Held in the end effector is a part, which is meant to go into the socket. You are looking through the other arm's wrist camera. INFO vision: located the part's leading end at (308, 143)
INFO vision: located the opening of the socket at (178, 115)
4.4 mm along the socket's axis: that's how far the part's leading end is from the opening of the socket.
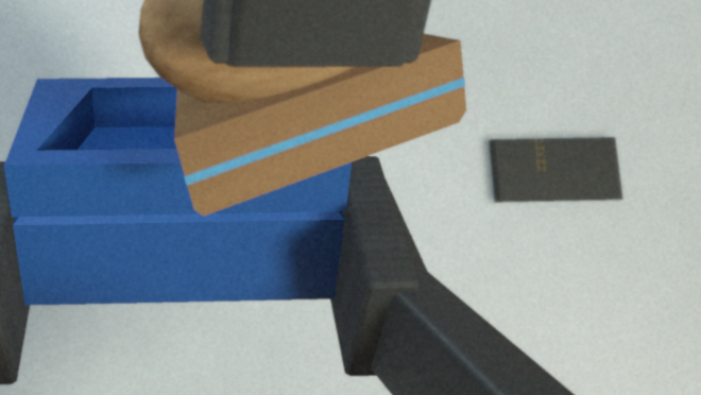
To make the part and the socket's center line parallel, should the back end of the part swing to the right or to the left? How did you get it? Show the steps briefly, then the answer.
Leading end at (308, 143)
10 mm back along its center line: (293, 65)
If it were straight, that would be at (315, 65)
The difference has a component of 21.2 px to the left
At about 9.07 px/mm, that's 21.2 / 9.07 = 2.3 mm
Its back end leans asin(2.3 / 10) = 13° that way, so its leading end points to the right
So: right
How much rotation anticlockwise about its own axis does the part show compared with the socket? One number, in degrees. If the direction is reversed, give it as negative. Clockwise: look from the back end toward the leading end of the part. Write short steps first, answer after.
Across its leading end, its midline runs from (189, 185) to (419, 103)
Matched to the socket, that would run from (185, 169) to (434, 115)
So it's rolled about 15° anticlockwise
So: 15
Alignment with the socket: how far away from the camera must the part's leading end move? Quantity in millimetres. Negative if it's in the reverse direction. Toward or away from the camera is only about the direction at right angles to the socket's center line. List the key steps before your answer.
Leading end at (308, 143), socket at (178, 115)
Gap along the axis ≈ 4.4 mm
Pushed straight in, it lands at (305, 174)
Its miss has a component of 54.4 px nearer to the camera
Scale that way ≈ 3.93 px/mm
Offset = 54.4 / 3.93 = 13.8 mm
So: 13.8
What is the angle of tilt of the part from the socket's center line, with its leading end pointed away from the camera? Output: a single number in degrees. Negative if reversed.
-3
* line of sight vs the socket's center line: 62°
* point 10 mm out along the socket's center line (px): (177, 48)
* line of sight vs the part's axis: 62°
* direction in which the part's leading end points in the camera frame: [0.23, 0.88, 0.42]
